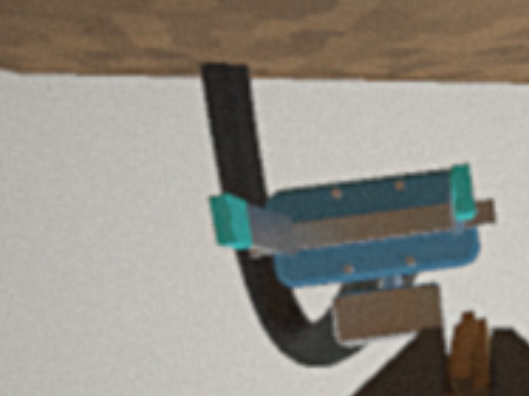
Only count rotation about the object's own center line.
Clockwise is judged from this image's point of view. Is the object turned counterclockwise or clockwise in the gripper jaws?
Counterclockwise
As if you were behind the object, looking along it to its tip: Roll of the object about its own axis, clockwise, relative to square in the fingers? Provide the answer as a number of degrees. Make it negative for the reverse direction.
-13
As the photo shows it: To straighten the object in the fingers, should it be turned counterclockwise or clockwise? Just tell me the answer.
Clockwise
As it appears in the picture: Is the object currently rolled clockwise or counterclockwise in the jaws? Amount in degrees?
13° counterclockwise
